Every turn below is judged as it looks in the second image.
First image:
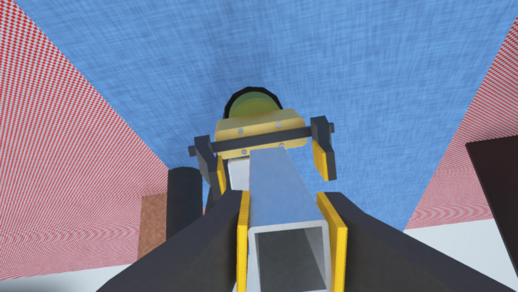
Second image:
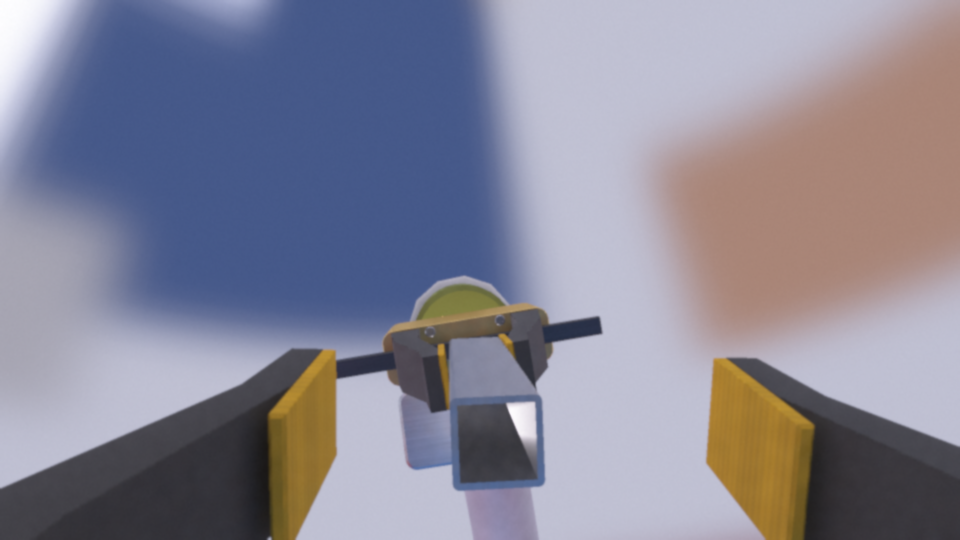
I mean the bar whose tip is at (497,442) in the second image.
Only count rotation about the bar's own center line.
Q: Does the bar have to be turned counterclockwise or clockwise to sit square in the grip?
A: Counterclockwise
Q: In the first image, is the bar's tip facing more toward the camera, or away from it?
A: Away
